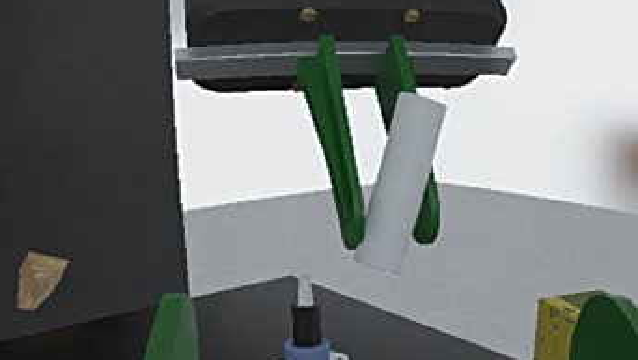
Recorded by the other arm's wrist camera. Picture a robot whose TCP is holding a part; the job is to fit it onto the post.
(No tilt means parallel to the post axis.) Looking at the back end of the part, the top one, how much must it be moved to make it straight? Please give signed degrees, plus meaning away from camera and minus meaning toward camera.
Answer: -9°

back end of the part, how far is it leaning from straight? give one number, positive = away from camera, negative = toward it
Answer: +9°

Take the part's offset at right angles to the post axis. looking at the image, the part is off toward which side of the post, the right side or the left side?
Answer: the right side

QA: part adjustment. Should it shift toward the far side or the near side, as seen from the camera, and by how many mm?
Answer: Far side, 21.4 mm

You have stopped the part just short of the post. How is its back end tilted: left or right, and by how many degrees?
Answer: Right, 17°
